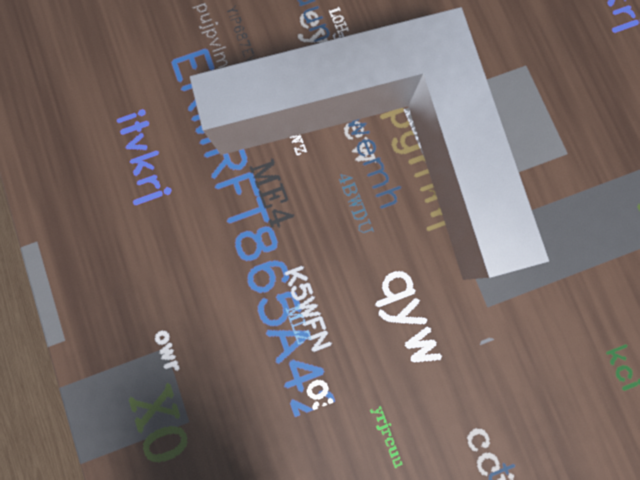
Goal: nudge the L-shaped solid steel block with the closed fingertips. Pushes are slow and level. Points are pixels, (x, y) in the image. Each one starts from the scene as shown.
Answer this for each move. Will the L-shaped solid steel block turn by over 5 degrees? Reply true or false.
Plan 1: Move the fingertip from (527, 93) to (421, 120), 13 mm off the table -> false
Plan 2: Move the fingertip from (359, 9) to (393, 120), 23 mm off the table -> false
